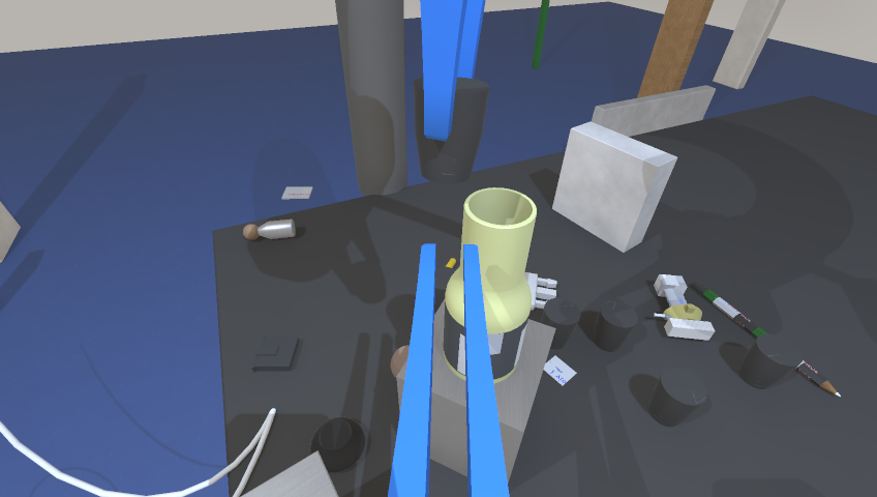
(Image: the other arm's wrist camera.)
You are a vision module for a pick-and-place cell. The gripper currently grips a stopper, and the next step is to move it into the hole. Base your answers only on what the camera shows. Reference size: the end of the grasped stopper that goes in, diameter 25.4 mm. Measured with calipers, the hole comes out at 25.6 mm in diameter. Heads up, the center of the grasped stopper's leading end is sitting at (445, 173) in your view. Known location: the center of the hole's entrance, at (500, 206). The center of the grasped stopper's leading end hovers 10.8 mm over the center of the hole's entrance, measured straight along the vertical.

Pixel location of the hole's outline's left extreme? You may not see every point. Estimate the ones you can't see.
(468, 203)
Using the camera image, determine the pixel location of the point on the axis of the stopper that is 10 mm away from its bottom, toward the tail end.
(447, 148)
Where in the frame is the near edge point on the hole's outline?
(500, 224)
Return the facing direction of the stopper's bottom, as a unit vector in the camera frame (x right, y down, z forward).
[-0.04, 0.83, 0.55]
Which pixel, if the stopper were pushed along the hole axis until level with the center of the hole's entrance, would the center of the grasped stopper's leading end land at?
(445, 196)
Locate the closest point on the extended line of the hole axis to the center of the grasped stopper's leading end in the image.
(503, 182)
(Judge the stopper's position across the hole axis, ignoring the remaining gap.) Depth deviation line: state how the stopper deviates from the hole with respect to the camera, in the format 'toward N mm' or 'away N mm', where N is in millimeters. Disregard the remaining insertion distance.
away 4.4 mm
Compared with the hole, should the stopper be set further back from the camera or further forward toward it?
Further forward
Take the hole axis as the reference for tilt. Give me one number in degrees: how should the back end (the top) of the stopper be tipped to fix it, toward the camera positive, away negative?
+6°
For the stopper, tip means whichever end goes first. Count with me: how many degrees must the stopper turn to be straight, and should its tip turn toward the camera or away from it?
6 degrees, away from the camera.
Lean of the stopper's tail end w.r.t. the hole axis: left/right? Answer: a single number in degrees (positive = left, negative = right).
-1
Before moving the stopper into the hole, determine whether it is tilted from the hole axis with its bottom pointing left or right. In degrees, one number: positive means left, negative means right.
1
